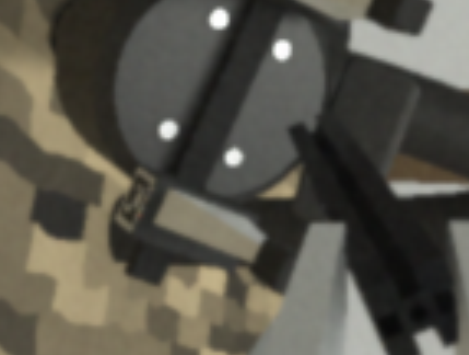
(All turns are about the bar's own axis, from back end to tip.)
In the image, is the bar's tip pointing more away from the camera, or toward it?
away
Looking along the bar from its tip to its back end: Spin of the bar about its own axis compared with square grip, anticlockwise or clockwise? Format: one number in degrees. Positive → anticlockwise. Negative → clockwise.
-20
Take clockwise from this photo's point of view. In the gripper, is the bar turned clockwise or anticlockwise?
anticlockwise
